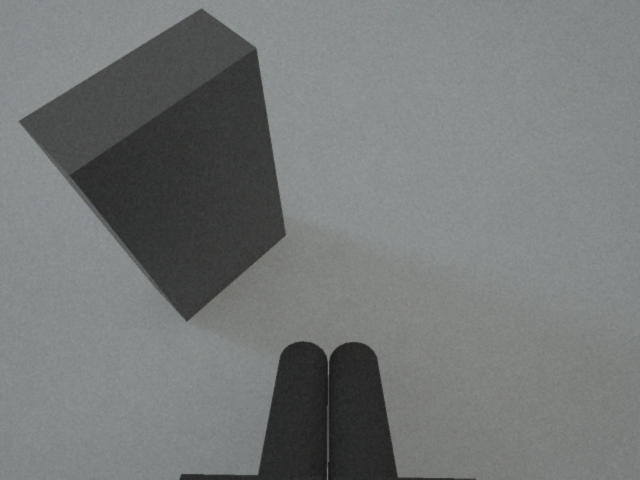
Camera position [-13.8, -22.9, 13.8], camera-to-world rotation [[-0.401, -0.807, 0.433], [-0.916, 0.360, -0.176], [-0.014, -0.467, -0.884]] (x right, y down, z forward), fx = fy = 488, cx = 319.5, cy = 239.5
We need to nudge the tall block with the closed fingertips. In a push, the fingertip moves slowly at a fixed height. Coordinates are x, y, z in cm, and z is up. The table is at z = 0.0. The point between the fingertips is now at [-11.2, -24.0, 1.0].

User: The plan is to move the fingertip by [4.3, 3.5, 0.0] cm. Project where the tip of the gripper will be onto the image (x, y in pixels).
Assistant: [154, 285]

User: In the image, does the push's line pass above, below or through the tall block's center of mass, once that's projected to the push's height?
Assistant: Below it

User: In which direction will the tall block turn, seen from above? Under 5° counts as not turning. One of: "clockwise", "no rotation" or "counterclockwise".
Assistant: clockwise
